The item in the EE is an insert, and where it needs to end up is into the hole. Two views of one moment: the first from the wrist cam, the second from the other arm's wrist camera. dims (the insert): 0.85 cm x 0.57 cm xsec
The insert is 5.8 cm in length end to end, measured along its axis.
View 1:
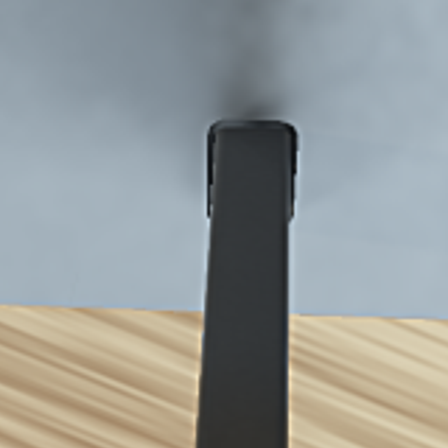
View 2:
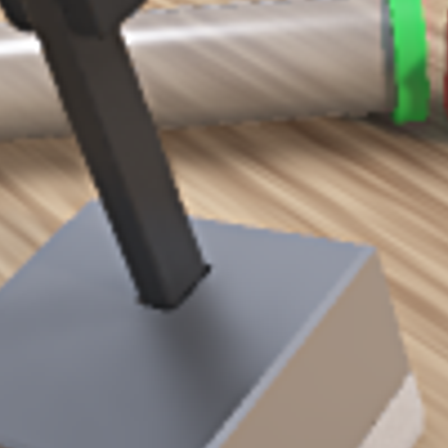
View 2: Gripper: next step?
It's lined up and straight, so guide it straight in.

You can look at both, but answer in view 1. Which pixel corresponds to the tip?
[251, 176]

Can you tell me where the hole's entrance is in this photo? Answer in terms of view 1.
[251, 175]

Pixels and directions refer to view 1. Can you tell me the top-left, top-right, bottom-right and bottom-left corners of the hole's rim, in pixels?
[207, 118], [299, 121], [293, 229], [206, 226]

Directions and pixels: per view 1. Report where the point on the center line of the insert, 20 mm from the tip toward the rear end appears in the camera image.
[245, 336]

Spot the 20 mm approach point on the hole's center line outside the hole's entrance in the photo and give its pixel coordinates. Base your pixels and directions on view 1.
[246, 335]

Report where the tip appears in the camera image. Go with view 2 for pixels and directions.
[173, 283]

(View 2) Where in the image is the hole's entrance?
[174, 284]

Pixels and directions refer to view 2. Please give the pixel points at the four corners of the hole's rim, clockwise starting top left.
[174, 257], [216, 265], [173, 312], [131, 303]

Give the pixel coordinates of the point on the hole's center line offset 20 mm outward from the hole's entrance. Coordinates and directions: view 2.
[125, 156]

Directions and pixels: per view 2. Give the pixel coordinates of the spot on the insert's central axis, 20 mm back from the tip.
[124, 155]

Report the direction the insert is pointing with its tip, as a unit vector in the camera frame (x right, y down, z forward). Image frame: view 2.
[0.24, 0.86, 0.46]

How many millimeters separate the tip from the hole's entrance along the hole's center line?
0.2 mm

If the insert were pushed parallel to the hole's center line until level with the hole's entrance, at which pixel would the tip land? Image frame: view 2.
[174, 284]

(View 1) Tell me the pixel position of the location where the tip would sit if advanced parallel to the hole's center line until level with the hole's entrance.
[251, 175]
